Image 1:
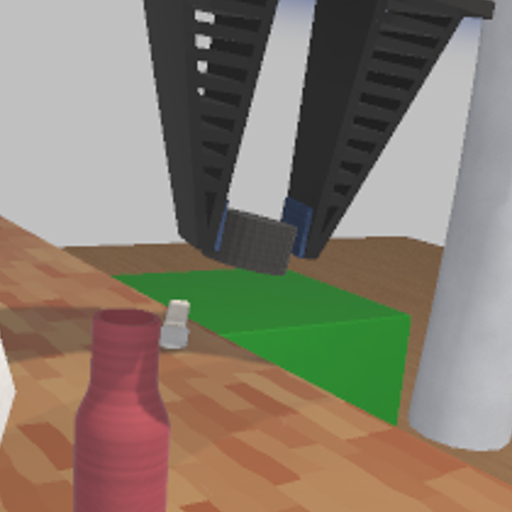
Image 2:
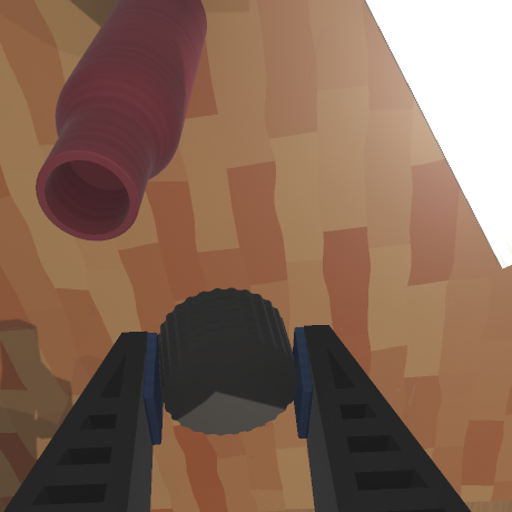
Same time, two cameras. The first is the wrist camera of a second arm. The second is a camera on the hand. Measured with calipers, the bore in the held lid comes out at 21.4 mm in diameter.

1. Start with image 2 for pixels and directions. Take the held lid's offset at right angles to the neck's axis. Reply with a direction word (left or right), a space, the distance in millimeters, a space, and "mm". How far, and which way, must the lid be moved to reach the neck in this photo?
left 32.1 mm
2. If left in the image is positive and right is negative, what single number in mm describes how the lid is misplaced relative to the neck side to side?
-32.1 mm
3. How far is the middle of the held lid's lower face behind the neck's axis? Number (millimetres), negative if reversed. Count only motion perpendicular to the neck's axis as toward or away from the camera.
10.5
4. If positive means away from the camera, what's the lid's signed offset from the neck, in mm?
+10.5 mm
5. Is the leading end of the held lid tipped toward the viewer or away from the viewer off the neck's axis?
away
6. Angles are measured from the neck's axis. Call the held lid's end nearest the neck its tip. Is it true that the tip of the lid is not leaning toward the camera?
Yes
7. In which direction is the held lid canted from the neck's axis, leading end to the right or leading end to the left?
left
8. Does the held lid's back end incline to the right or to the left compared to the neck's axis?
right
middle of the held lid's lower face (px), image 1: (243, 263)
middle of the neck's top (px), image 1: (126, 316)
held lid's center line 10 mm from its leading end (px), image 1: (251, 230)
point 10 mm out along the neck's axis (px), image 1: (128, 284)
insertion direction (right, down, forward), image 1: [-0.09, 0.98, 0.20]
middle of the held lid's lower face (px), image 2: (221, 338)
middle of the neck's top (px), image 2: (87, 199)
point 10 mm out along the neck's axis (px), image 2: (75, 226)
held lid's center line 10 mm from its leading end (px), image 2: (228, 374)
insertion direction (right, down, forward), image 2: [0.03, -0.66, 0.75]
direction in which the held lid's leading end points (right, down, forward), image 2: [-0.15, -0.65, 0.74]
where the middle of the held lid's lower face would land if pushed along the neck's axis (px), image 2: (227, 276)
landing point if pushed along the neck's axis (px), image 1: (237, 330)
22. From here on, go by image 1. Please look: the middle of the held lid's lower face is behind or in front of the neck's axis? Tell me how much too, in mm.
in front, 6.8 mm
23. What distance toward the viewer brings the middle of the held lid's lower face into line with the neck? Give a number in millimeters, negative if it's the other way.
-6.8
